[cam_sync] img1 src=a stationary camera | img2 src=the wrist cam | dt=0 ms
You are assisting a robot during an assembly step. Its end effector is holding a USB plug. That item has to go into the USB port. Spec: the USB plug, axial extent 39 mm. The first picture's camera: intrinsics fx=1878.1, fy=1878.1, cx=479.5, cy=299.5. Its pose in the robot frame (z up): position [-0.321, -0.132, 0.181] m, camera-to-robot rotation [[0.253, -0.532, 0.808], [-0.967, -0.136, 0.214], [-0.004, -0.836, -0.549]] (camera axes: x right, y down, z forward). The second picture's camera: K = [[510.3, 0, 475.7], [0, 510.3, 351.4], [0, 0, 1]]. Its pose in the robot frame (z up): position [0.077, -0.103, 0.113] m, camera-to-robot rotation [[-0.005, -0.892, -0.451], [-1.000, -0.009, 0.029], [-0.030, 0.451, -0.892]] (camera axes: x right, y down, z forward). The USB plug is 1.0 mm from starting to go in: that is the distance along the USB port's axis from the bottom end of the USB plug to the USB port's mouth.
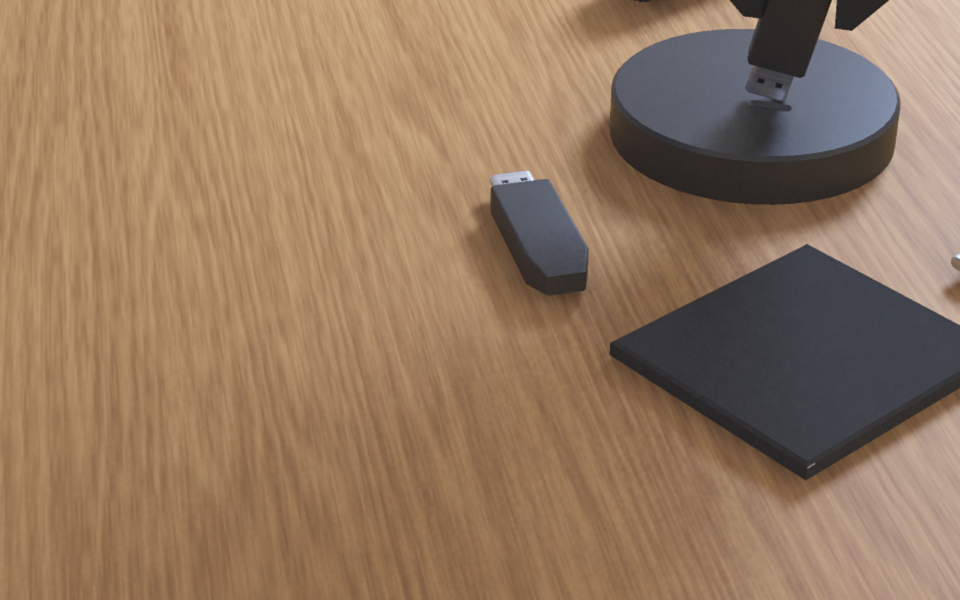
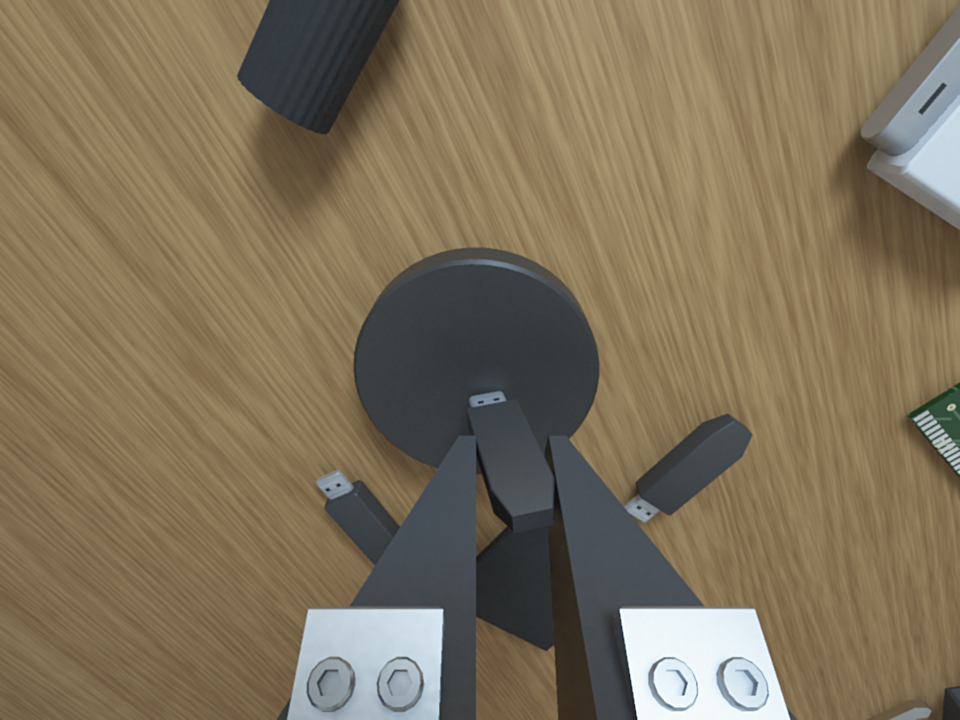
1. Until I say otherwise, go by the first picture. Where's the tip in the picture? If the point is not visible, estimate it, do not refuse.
(765, 94)
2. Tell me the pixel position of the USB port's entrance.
(770, 105)
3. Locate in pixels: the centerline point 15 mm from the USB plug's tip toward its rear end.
(788, 28)
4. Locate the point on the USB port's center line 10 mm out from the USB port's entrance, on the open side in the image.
(774, 59)
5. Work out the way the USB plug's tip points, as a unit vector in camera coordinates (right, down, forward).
[-0.20, 0.78, 0.60]
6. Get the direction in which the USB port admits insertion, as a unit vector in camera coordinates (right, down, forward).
[0.00, 0.84, 0.55]
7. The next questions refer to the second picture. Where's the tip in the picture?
(486, 397)
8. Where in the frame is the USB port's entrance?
(491, 404)
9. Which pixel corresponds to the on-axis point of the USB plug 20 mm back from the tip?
(506, 451)
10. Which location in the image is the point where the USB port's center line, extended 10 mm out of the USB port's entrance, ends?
(491, 429)
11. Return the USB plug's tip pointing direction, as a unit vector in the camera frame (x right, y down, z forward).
[-0.19, -0.46, 0.87]
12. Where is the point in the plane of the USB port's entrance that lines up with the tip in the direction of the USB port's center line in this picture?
(486, 395)
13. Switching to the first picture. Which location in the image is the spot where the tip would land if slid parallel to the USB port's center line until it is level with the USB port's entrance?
(764, 98)
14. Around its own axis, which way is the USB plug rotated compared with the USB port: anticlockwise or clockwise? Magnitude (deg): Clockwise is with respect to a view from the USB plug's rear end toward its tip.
11° anticlockwise
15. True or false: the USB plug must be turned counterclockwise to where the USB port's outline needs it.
False
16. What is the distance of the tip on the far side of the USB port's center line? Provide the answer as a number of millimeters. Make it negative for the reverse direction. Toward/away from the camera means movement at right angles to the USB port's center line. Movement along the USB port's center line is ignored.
3
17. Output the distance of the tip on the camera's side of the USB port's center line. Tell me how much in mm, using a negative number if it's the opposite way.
-3
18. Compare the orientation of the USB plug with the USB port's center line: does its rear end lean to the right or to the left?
Right
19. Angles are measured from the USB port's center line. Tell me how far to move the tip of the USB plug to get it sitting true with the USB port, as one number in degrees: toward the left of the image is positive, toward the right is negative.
-12°
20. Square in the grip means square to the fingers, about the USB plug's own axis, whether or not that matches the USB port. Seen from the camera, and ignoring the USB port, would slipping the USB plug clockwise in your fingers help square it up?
Yes
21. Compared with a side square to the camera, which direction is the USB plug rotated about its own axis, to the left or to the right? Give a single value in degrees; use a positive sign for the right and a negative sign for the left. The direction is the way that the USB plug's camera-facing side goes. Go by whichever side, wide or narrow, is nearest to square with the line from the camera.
7
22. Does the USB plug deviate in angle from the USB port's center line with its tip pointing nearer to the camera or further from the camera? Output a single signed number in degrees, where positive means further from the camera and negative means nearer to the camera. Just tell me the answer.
2
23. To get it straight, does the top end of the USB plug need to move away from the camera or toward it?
Away
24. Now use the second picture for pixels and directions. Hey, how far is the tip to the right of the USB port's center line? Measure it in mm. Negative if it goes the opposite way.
-1
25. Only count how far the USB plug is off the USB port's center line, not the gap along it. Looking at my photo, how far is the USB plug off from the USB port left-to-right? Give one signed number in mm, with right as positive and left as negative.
-1 mm
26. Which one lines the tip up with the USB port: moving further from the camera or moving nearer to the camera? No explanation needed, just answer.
Further
